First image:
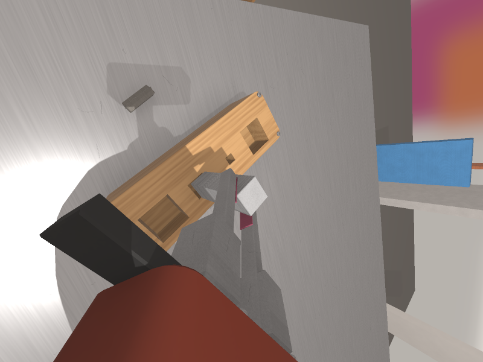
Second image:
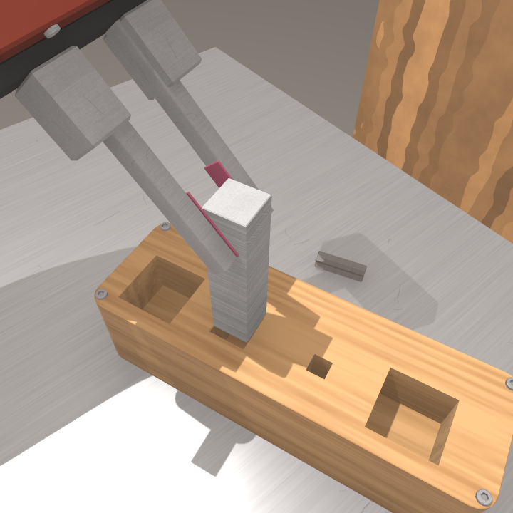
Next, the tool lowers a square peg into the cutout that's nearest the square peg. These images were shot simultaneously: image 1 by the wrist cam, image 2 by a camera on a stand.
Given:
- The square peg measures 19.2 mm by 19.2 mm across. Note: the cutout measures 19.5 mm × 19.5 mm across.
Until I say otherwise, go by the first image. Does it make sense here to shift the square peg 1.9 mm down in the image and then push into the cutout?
Yes. It's already straight, so go ahead.
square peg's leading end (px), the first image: (203, 184)
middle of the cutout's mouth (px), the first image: (200, 186)
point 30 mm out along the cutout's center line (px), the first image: (213, 189)
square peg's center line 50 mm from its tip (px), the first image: (228, 190)
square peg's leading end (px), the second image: (240, 320)
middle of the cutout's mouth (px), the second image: (236, 324)
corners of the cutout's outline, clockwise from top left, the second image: (230, 303), (262, 318), (243, 348), (209, 331)
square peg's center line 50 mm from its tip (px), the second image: (238, 256)
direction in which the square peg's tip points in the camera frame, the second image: [-0.01, 0.64, 0.77]
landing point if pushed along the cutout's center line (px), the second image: (240, 324)
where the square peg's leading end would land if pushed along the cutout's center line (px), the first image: (201, 184)
